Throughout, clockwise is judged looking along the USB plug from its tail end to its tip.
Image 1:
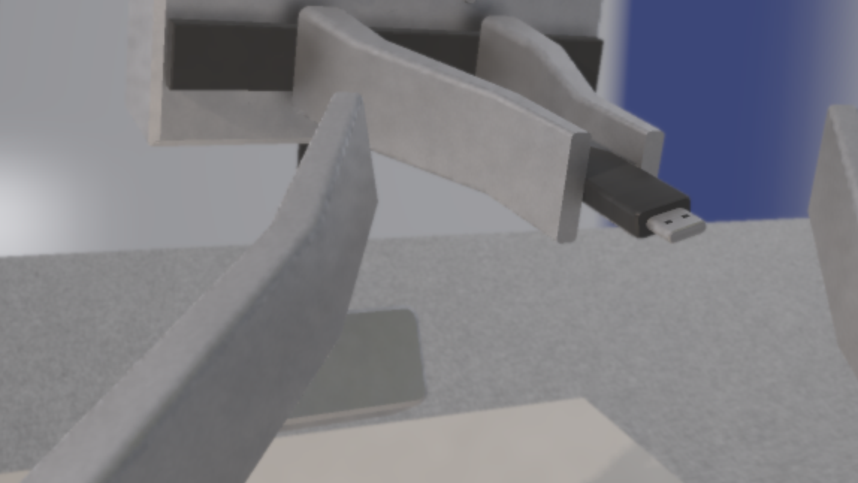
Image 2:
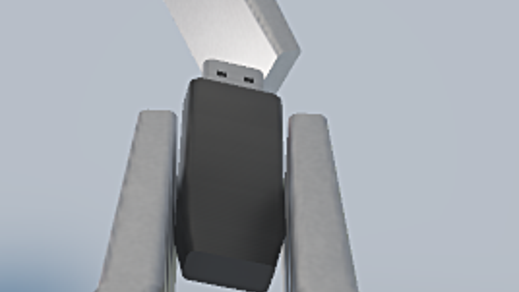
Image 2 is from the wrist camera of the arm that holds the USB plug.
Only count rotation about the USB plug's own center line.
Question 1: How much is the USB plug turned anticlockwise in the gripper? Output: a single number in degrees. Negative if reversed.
-13
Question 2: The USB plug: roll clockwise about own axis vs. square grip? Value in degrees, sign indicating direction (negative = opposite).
+13
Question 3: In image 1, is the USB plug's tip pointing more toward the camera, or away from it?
toward
